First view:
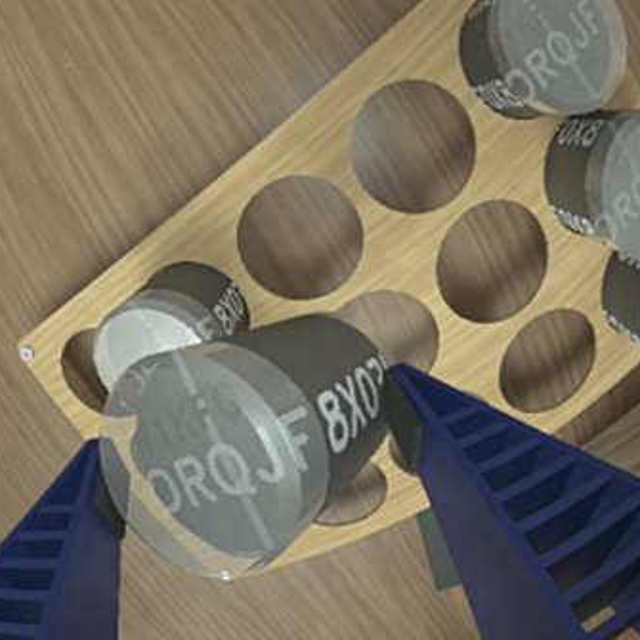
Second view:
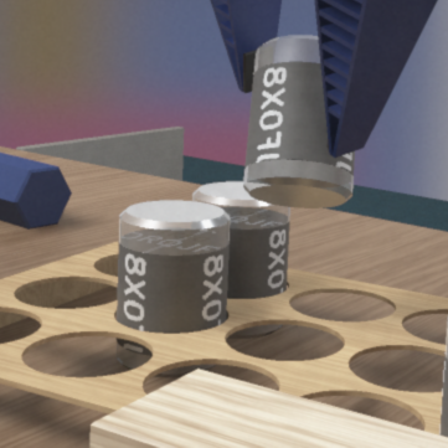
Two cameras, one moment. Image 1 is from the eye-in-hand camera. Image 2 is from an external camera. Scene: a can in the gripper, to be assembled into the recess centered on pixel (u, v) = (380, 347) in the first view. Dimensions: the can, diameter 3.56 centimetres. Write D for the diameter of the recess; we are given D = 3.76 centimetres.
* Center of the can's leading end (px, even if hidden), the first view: (326, 388)
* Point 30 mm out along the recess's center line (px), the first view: (388, 399)
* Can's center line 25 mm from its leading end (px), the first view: (270, 424)
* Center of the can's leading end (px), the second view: (297, 197)
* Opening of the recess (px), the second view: (285, 339)
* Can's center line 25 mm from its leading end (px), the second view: (303, 123)
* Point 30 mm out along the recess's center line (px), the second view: (289, 245)
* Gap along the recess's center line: 41.5 mm
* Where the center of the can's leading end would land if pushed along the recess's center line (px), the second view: (291, 320)
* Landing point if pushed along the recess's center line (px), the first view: (331, 318)
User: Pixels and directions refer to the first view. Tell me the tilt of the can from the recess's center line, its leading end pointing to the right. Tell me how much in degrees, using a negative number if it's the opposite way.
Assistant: 20
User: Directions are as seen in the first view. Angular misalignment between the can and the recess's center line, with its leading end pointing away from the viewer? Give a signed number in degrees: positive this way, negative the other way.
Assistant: 16
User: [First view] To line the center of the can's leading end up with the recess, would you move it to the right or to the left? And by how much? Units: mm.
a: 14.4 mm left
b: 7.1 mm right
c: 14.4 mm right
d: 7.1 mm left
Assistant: c
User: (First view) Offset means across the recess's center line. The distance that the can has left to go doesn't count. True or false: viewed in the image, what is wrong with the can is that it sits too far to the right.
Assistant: False
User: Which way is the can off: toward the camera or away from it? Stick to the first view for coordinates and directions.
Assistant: Toward the camera, 11.5 mm.
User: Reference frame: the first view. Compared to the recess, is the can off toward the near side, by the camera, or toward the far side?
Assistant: Toward the near side, 11.5 mm.
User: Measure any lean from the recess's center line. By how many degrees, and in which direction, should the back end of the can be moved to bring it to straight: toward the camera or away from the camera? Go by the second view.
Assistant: 25°, toward the camera
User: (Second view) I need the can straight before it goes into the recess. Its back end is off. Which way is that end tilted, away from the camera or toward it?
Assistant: Away from the camera.
